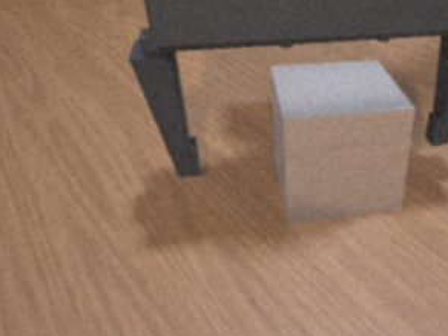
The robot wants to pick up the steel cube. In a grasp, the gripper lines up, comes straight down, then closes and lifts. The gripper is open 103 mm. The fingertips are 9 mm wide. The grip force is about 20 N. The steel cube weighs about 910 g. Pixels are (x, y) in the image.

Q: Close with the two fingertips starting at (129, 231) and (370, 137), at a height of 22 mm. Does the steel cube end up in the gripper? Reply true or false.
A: false
